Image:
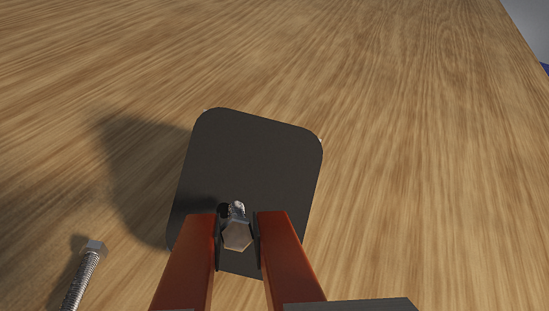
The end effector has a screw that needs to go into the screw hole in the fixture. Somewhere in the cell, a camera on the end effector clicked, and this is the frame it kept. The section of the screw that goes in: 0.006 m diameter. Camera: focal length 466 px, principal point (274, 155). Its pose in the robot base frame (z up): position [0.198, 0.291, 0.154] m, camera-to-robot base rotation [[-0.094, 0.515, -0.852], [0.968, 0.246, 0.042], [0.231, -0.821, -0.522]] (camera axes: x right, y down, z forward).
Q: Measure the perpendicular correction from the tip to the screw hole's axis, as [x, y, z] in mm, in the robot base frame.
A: [1.5, -4.6, -2.0]
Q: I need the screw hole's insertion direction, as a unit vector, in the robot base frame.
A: [-0.80, 0.00, -0.60]
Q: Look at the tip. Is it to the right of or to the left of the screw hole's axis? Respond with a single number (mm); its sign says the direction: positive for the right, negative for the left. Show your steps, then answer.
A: Tip at (236, 208), screw hole at (223, 210)
Gap along the axis ≈ 12.9 mm
Pushed straight in, it lands at (236, 207)
Its miss has a component of 12.8 px to the right
Scale that way ≈ 2.53 px/mm
Offset = 12.8 / 2.53 = 5.1 mm
So: 5.1
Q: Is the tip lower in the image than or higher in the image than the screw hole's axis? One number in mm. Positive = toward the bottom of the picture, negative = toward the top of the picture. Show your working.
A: Tip at (236, 208), screw hole at (223, 210)
Gap along the axis ≈ 12.9 mm
Pushed straight in, it lands at (236, 207)
Its miss has a component of 3.4 px toward the top of the picture
Scale that way ≈ 2.53 px/mm
Offset = 3.4 / 2.53 = 1.3 mm
So: -1.3
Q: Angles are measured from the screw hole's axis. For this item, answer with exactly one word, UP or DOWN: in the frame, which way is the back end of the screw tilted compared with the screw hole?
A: DOWN
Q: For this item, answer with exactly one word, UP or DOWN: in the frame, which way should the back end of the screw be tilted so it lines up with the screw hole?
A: UP
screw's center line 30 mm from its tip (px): (236, 230)
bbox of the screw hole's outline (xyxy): [215, 202, 232, 218]
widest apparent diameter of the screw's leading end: 16 px
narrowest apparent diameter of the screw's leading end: 15 px
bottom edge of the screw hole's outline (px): (223, 218)
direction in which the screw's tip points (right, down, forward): [-0.09, -0.12, 0.99]
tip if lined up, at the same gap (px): (222, 211)
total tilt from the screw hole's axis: 12°
